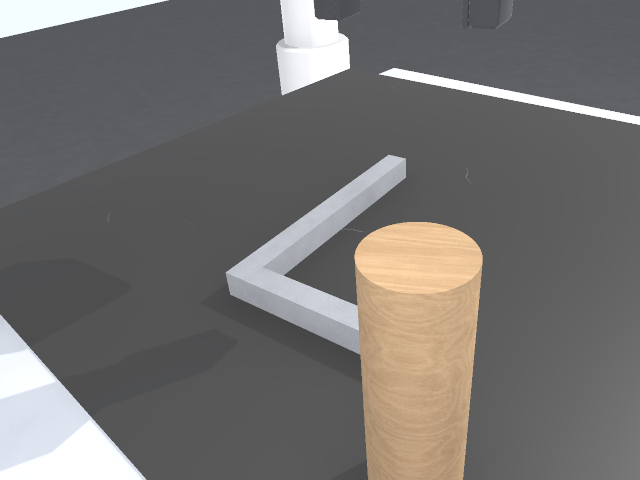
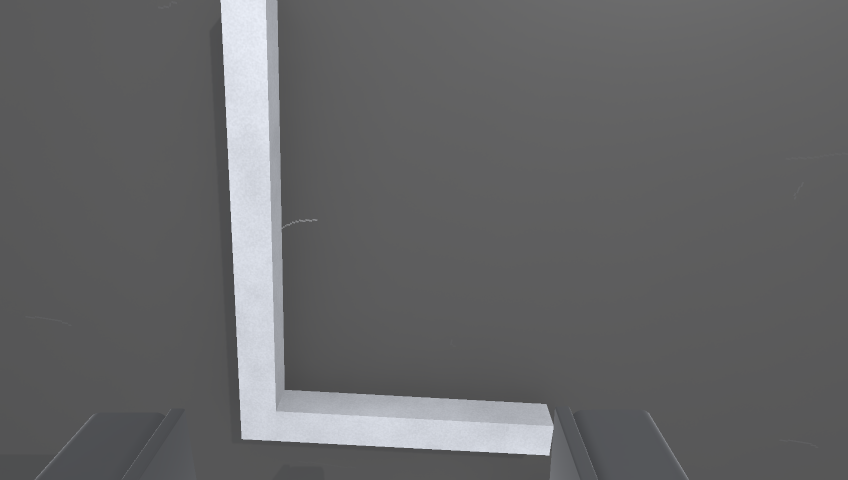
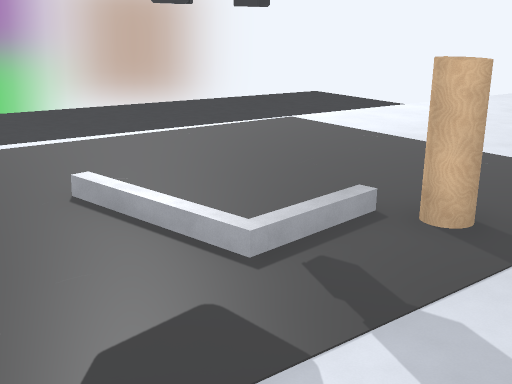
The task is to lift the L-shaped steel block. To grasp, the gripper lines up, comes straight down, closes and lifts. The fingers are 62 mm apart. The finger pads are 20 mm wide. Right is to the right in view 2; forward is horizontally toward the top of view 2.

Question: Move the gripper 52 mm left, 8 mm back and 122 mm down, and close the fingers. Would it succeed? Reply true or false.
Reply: true
